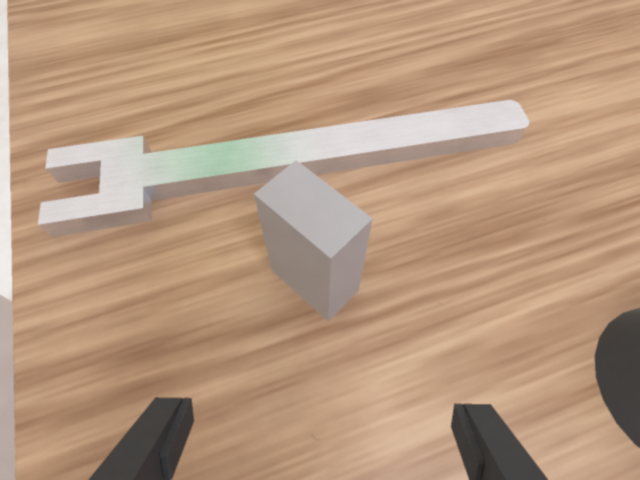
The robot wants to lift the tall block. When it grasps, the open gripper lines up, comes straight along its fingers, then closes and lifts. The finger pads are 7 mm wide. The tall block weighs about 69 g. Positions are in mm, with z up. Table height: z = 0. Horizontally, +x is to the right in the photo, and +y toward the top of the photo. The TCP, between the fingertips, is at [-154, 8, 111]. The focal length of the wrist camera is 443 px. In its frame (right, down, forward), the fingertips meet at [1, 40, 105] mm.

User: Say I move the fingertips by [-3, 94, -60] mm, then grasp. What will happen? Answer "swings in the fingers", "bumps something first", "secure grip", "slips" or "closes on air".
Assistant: secure grip
